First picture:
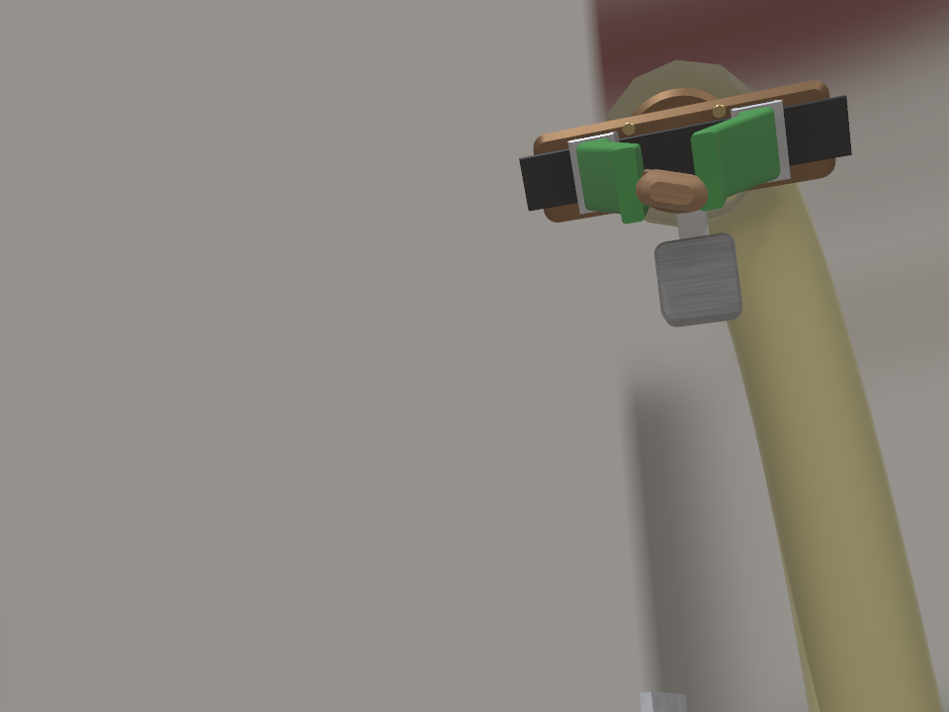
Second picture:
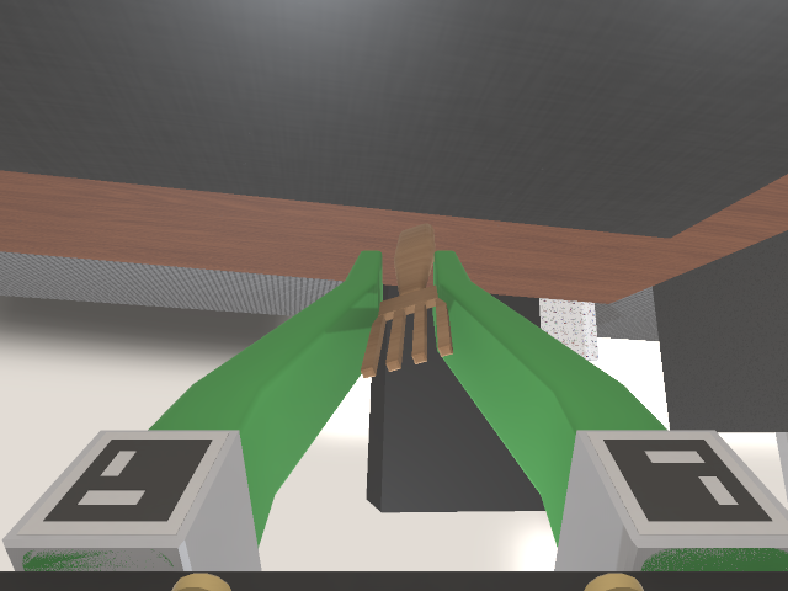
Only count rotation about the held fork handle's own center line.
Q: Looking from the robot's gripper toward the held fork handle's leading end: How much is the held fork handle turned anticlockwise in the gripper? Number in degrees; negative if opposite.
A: 19

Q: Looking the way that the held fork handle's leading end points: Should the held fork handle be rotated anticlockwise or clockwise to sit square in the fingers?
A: Clockwise
